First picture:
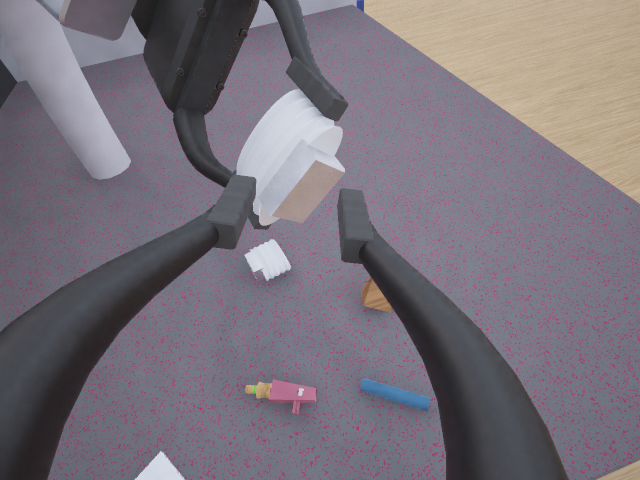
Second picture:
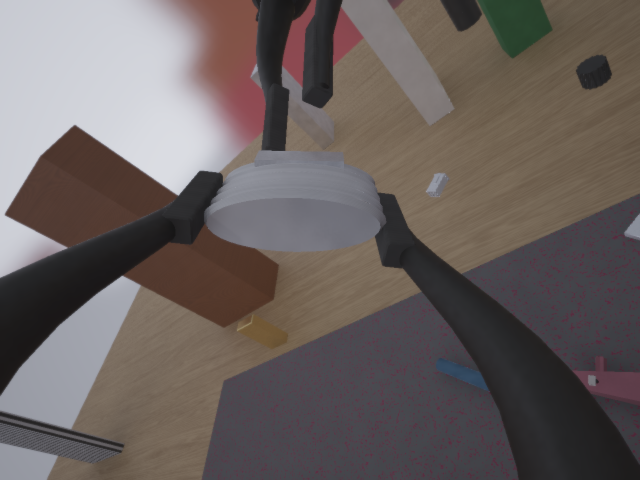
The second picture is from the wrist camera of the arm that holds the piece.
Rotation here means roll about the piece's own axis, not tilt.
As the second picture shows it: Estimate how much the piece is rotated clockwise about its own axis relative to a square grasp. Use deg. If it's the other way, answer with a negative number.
-7
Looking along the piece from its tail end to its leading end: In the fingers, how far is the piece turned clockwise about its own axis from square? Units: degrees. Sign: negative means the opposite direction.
-7
